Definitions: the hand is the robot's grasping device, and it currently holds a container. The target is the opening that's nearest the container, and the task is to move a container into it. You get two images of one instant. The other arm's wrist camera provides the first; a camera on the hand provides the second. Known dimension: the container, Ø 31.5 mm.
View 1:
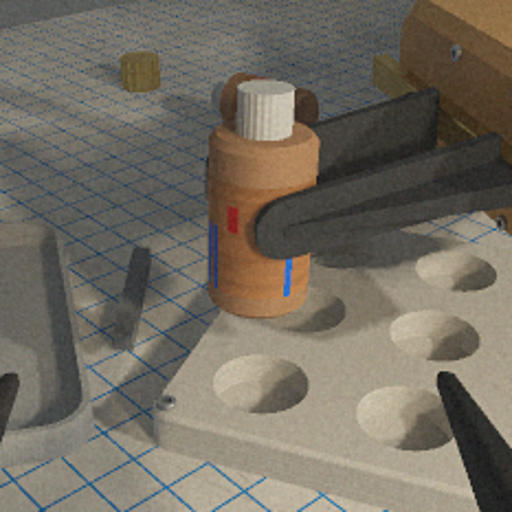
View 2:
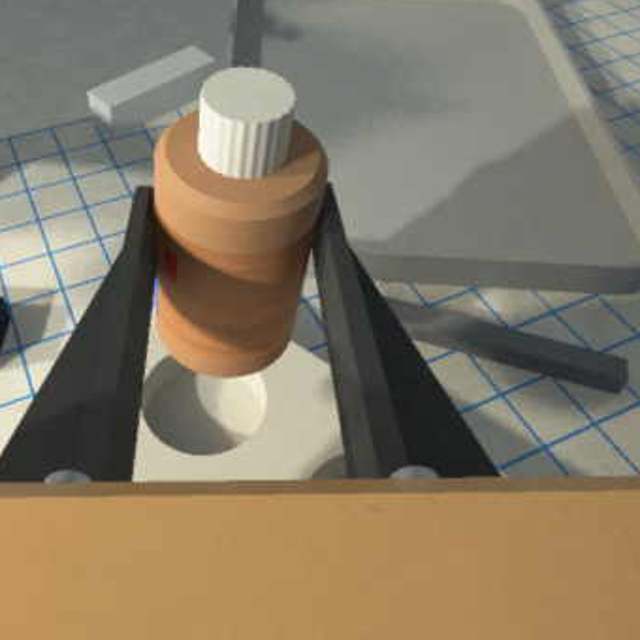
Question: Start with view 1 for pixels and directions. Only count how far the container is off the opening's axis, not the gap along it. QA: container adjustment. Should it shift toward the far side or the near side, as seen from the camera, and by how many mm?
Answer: Near side, 4.7 mm
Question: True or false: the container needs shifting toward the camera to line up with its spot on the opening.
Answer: True
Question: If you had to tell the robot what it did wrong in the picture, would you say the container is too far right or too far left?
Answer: I'd say it's too far left.
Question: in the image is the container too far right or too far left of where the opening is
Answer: too far left
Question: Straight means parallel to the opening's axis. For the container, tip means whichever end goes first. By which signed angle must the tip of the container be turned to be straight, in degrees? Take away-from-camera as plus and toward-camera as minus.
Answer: +3°
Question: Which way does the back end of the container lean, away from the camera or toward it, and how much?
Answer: Away from the camera, 3 degrees.
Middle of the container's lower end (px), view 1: (257, 297)
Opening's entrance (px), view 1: (260, 383)
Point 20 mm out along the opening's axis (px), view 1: (262, 334)
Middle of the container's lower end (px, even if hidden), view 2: (224, 323)
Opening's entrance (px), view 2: (203, 396)
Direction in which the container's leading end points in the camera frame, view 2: [-0.05, 0.70, 0.71]
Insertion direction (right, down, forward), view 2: [0.00, 0.72, 0.69]
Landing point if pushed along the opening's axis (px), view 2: (223, 395)
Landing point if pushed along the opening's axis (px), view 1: (254, 374)
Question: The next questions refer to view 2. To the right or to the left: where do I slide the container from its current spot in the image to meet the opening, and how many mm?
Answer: To the left, 5.2 mm
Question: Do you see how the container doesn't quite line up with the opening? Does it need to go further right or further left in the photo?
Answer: It needs to go further left.
